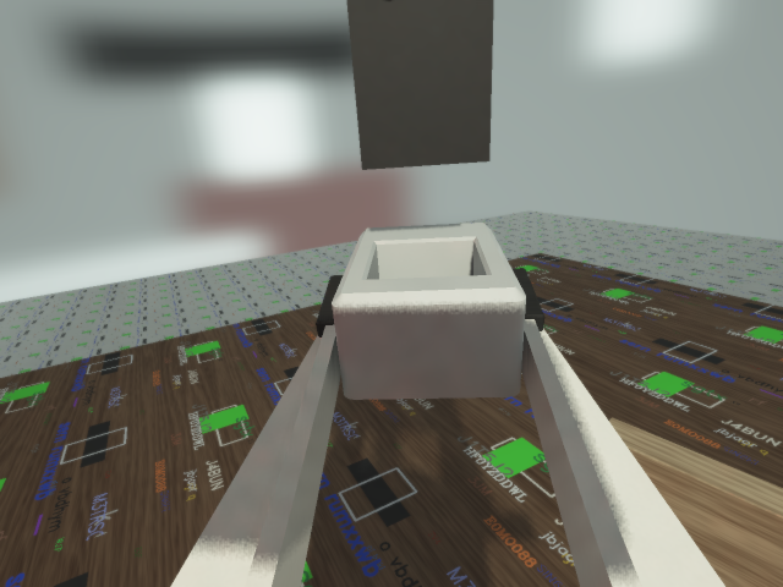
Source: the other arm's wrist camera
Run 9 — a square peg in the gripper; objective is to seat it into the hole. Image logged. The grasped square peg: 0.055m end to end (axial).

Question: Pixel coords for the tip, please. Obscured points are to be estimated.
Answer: (421, 157)
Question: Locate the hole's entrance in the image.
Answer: (425, 255)
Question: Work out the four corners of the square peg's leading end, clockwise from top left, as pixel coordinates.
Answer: (368, 154), (469, 147), (489, 161), (362, 169)
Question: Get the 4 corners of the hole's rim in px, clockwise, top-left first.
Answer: (376, 241), (473, 237), (487, 273), (365, 278)
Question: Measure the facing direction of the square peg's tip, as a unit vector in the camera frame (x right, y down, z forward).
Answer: [0.07, 0.91, 0.41]
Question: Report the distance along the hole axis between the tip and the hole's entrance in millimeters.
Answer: 24.8 mm
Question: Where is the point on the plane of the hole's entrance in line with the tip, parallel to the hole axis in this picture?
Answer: (425, 253)
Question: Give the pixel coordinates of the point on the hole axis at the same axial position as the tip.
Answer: (421, 158)
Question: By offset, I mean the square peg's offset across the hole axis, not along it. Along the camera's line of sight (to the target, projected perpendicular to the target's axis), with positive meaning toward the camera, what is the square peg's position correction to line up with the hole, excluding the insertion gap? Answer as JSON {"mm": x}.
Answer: {"mm": 2.2}
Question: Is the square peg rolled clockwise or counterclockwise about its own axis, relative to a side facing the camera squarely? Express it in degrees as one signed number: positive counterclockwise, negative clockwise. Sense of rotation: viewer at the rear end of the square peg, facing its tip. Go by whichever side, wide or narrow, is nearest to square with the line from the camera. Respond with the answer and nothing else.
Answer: 3
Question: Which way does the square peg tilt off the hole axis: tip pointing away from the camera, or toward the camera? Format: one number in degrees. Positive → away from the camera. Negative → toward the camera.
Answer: 0
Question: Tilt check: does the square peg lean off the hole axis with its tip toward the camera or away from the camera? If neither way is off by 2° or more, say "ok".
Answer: ok
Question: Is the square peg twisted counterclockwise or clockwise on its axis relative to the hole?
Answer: counterclockwise
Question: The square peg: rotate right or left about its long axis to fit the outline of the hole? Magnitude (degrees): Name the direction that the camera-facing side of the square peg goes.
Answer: left, 3°
